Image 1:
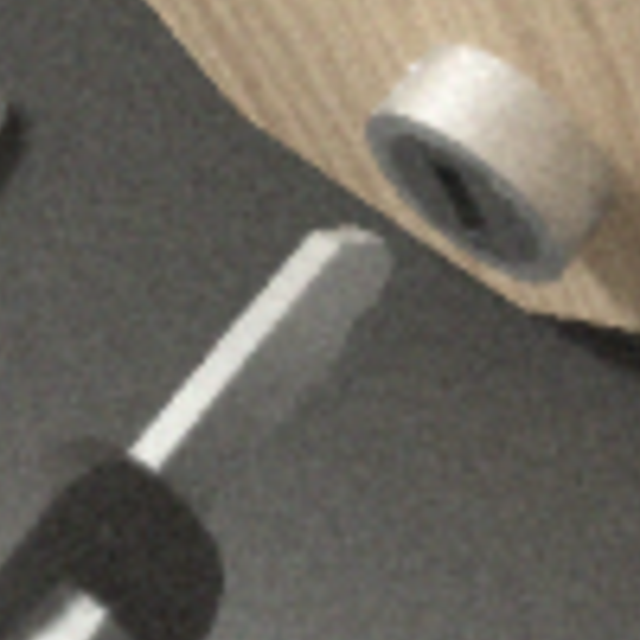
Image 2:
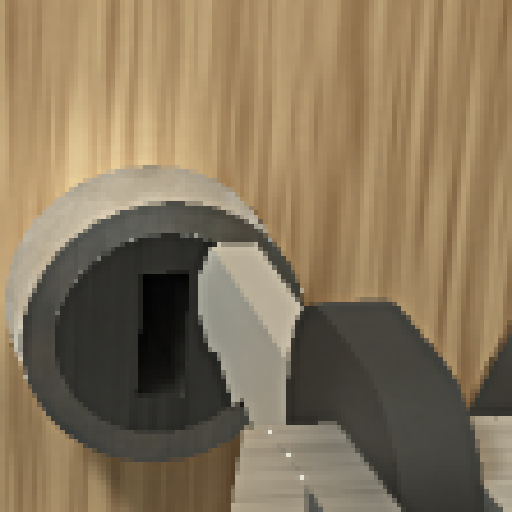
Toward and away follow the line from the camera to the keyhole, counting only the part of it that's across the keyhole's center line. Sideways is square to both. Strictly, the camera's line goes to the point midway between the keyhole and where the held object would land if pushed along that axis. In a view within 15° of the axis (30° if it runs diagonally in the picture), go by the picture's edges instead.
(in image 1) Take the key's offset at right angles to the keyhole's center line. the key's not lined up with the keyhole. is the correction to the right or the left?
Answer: to the right

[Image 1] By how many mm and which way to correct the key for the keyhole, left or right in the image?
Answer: 3.0 mm right

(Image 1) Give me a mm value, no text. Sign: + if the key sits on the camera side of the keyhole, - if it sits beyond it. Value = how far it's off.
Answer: 6.0

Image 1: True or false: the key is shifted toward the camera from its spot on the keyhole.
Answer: True

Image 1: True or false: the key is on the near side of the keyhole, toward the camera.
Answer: True
